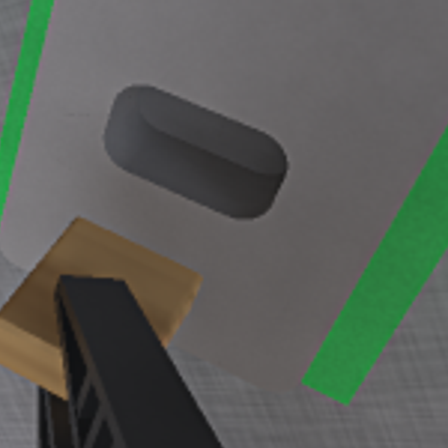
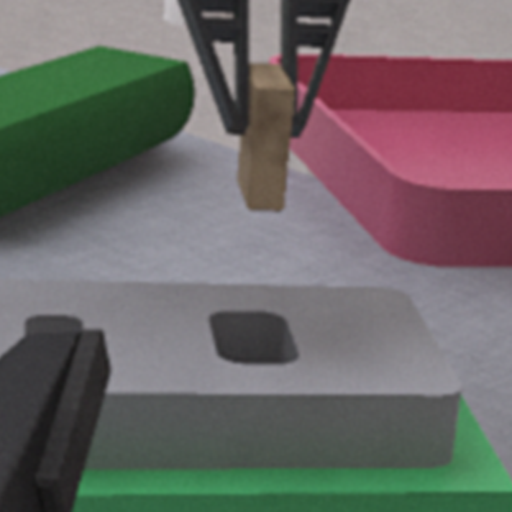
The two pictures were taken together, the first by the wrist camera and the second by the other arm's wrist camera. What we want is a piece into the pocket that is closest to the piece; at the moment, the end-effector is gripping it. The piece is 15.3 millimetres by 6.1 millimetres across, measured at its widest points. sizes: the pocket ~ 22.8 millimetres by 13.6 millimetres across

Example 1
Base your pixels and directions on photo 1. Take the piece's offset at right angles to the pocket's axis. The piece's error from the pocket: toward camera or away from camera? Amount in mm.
Toward camera, 0.7 mm.

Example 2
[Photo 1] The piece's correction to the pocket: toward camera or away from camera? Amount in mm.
Away from camera, 0.7 mm.

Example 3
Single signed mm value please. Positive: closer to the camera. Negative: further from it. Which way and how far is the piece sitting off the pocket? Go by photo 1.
0.7

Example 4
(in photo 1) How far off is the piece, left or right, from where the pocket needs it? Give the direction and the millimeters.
2.0 mm right

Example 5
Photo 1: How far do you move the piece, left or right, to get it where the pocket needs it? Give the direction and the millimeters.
2.0 mm left
